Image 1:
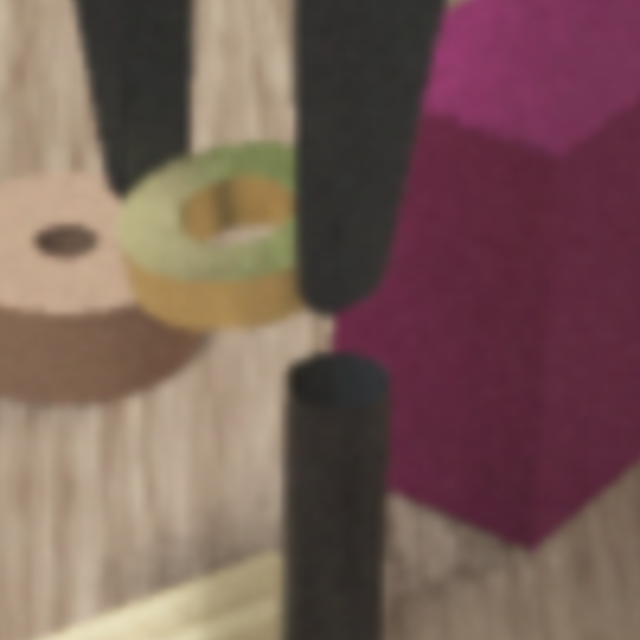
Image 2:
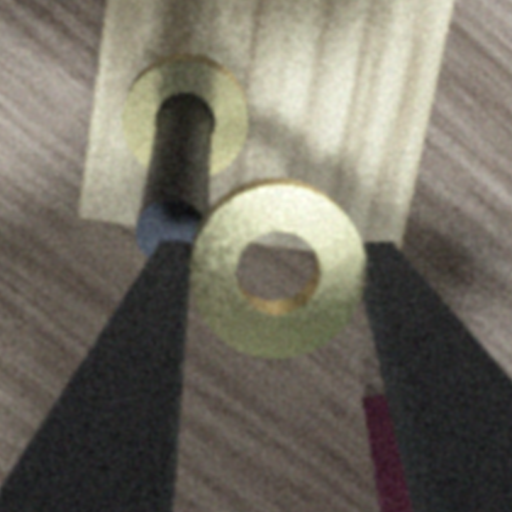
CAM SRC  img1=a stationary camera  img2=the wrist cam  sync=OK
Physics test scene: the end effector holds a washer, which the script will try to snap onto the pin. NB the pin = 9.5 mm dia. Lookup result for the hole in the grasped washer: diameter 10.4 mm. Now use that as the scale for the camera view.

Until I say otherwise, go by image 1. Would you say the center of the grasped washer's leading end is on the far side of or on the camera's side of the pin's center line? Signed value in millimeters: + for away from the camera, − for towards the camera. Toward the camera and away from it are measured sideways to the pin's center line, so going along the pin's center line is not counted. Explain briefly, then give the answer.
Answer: Image 1: leading end at (245, 260), pin at (337, 380)
Image 2: leading end at (274, 260), pin at (171, 233)
Let g be the gap along the axis, d the offset away from image 1's camera, and s the offset to the right in image 1
s ≈ -8.3 mm
In image 1 it looks 10.5 mm out along the axis: 0.84 g + 0.54 d + 0.01 s = 10.5
In image 2 it looks 13.2 mm across the axis (right is positive): 0.8 d - 0.6 s = 13.2
Solving: g = 6.0 mm, d = 10.3 mm
=> 10.3
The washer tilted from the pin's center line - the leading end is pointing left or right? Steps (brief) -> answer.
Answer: Leading end at (245, 260)
10 mm back along its center line: (227, 168)
If it were straight, that would be at (246, 162)
The difference has a component of 18.4 px left
At about 11.42 px/mm, that's 18.4 / 11.42 = 1.6 mm
Its tail end leans asin(1.6 / 10) = 9° that way, so its leading end points right
=> right
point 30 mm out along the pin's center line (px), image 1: (345, 78)
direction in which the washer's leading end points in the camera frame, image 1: [0.14, 0.82, 0.56]
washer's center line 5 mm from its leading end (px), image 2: (278, 271)
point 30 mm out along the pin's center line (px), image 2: (157, 349)
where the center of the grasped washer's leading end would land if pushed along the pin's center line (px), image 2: (272, 241)
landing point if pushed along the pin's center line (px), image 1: (244, 316)
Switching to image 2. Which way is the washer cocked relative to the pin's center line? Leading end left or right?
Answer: left
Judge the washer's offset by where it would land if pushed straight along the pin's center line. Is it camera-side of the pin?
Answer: No.
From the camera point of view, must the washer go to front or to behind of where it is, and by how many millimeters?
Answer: To front, 1.0 mm
